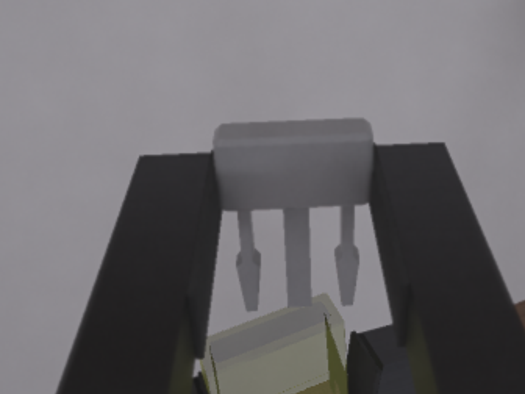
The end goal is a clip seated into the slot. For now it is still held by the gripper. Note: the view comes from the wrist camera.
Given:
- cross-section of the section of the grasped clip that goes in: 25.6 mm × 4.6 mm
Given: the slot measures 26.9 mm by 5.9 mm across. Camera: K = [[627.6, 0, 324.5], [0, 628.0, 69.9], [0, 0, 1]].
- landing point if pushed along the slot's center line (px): (301, 322)
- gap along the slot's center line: 7 mm

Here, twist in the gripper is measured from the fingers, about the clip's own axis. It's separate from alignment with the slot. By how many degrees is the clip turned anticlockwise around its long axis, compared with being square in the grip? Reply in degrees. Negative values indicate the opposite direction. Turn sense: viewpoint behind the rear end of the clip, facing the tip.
0

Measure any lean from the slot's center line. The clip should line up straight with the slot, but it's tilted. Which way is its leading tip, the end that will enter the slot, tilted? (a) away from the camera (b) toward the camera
a

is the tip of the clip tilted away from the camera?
yes
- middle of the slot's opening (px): (271, 330)

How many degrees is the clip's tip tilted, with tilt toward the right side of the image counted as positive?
-2°

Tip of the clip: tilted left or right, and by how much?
Left by 2°

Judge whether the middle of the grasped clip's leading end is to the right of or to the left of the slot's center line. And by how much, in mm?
right, 7 mm

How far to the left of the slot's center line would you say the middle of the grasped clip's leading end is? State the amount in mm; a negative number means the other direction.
-7
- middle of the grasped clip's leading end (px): (299, 300)

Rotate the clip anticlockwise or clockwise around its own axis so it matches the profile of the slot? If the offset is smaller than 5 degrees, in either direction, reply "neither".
anticlockwise

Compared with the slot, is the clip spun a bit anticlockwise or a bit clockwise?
clockwise
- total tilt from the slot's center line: 3 degrees
